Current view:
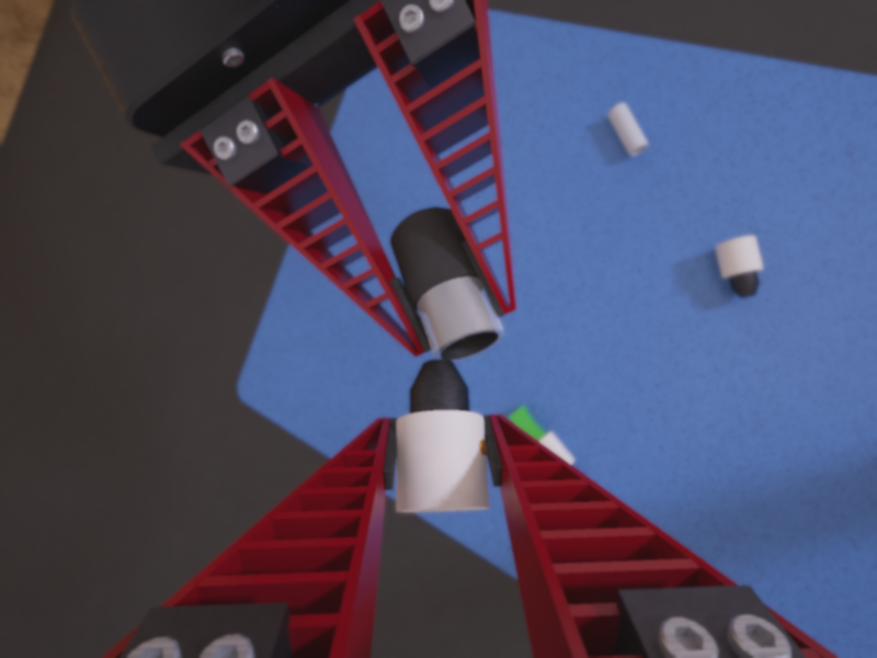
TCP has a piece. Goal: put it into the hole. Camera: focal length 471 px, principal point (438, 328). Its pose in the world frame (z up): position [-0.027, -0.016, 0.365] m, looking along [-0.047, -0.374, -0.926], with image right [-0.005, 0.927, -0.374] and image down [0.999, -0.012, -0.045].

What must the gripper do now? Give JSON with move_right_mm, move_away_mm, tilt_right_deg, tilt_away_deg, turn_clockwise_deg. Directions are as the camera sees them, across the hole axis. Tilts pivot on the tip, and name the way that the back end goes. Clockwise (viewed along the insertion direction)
{"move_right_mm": 9.8, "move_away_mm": 3.3, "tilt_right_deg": 16, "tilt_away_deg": 3, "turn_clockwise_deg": 0}
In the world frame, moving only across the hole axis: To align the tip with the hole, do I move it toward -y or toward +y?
+y
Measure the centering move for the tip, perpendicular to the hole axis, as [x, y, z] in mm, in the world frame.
[-2.4, 7.9, -6.3]
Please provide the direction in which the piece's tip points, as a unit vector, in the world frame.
[-0.94, -0.16, -0.31]
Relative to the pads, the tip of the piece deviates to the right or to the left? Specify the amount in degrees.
0°
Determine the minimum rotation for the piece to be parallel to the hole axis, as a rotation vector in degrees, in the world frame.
[-6, 6, 14]
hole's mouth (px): (469, 346)
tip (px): (438, 364)
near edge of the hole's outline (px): (467, 336)
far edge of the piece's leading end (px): (440, 368)
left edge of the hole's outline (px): (441, 356)
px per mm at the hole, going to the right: 3.6
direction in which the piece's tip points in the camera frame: [-0.03, -0.92, 0.39]
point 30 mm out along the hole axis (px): (509, 450)
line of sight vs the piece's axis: 71°
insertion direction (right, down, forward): [-0.31, -0.88, 0.37]
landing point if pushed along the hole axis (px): (435, 355)
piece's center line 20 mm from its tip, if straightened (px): (462, 434)
